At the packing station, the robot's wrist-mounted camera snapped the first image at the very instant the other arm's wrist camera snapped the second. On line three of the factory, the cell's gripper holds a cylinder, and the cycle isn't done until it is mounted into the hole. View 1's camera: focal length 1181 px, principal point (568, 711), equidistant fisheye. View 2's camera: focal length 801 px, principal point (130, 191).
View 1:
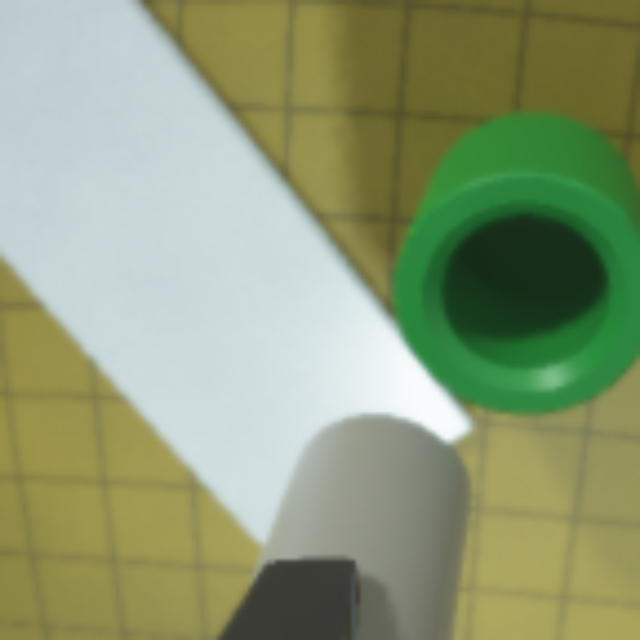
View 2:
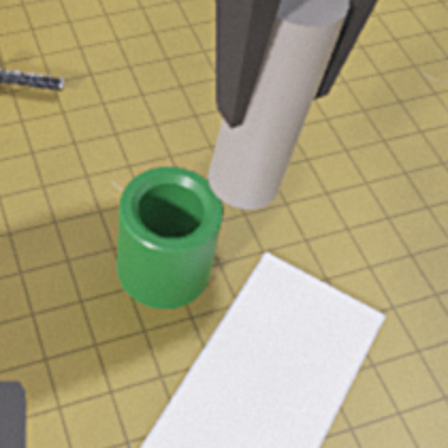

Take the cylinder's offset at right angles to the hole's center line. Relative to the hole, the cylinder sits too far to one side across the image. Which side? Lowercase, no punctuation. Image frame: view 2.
right
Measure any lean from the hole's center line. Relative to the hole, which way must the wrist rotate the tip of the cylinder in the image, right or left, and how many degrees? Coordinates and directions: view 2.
Right, 2.3 degrees
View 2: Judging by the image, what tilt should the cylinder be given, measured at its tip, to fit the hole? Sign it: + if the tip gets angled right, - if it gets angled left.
2.3°
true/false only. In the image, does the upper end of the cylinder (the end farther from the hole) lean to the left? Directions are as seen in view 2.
false
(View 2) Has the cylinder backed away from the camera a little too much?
No
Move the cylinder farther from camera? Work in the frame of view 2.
Yes
